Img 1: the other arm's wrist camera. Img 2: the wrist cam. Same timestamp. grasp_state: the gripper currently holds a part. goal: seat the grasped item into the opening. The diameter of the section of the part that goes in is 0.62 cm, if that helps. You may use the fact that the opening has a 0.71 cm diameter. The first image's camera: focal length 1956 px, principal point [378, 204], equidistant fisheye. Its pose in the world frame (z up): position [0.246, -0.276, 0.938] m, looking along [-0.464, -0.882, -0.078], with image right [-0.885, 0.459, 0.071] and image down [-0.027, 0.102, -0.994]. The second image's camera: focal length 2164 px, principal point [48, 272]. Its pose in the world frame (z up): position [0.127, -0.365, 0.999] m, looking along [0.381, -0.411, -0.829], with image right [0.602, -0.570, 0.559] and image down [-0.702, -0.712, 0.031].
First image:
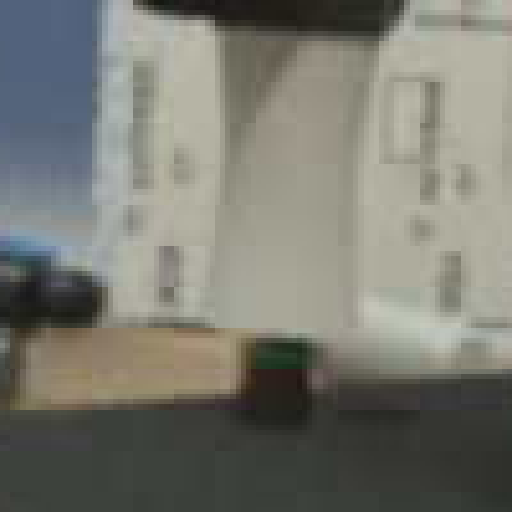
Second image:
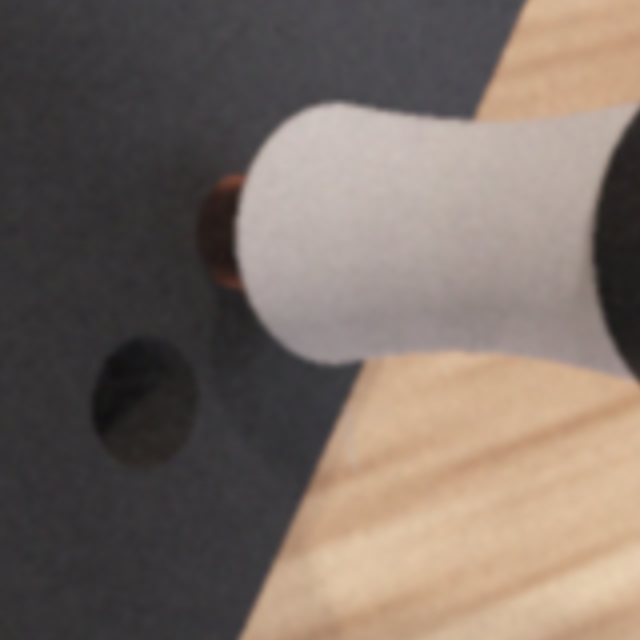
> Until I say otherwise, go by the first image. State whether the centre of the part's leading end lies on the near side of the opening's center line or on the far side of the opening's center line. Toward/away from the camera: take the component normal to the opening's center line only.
Near side
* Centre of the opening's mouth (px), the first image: [376, 415]
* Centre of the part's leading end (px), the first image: [272, 421]
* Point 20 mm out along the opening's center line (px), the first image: [393, 180]
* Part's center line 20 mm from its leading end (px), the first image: [289, 176]
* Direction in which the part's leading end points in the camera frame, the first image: [-0.07, 0.99, 0.08]
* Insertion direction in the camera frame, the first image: [-0.07, 0.99, 0.08]
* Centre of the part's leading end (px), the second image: [239, 231]
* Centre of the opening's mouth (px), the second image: [145, 402]
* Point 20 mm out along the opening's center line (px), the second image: [408, 438]
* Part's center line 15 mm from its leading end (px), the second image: [434, 236]
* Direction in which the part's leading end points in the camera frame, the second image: [-0.56, -0.03, 0.83]
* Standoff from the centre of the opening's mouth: 0.1 mm
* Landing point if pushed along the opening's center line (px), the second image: [237, 231]
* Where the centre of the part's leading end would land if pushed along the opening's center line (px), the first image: [272, 423]

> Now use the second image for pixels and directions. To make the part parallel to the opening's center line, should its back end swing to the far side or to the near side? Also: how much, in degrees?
0°

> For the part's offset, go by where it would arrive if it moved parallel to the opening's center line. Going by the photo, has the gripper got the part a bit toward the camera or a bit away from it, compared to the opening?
A bit away from the camera, 5.4 mm.

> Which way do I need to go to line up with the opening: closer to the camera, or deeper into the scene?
Closer to the camera.
